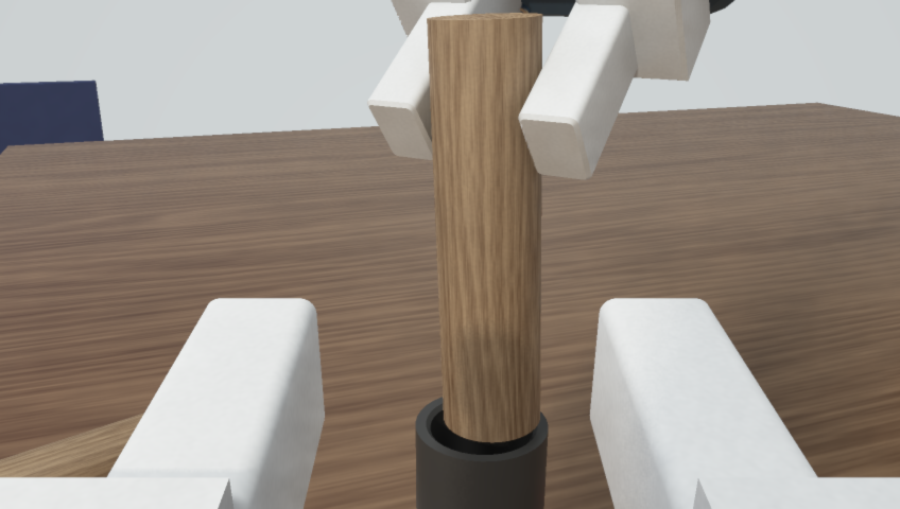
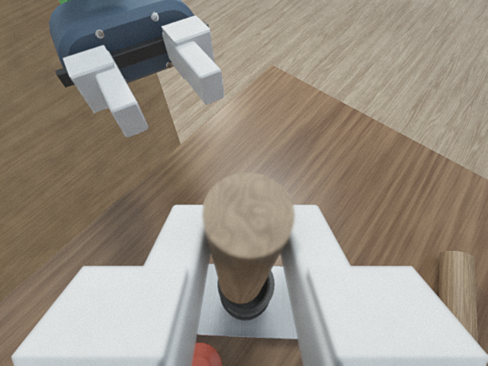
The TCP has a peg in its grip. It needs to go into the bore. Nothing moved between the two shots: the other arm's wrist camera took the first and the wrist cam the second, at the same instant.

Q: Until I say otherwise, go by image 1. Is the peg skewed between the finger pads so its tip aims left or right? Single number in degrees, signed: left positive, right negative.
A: -1

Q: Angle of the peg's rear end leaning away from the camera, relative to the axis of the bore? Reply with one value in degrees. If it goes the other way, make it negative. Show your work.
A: If it were straight, the peg would be seen about 59° from end-on
It's seen about 58° from end-on
Its rear end leans 59 - 58 = 1° toward the camera, so its tip points away from the camera
Final answer: -1

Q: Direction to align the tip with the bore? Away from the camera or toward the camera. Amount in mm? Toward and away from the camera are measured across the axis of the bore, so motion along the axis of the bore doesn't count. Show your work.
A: Tip at (491,414), bore at (481,423)
Gap along the axis ≈ 3.8 mm
Pushed straight in, it lands at (491,427)
Its miss has a component of 4.0 px toward the camera
Scale that way ≈ 2.05 px/mm
Offset = 4.0 / 2.05 = 2.0 mm
Final answer: away, 2.0 mm

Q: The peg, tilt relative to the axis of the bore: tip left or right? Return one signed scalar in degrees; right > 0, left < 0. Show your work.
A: Tip at (491,414)
50 mm back along its center line: (488,230)
If it were straight, that would be at (496,229)
The difference has a component of 8.4 px left
At about 4.24 px/mm, that's 8.4 / 4.24 = 2.0 mm
Its rear end leans asin(2.0 / 50) = 2° that way, so its tip points right
Final answer: 2
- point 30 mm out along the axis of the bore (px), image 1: (484,317)
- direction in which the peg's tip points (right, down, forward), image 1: [0.04, 0.94, 0.33]
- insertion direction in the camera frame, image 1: [-0.01, 0.95, 0.32]
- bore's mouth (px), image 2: (246,282)
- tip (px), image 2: (240,280)
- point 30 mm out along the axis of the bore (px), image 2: (246,274)
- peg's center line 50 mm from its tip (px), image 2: (243,258)
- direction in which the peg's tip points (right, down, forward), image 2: [-0.03, 0.49, 0.87]
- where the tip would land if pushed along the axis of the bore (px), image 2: (240,281)
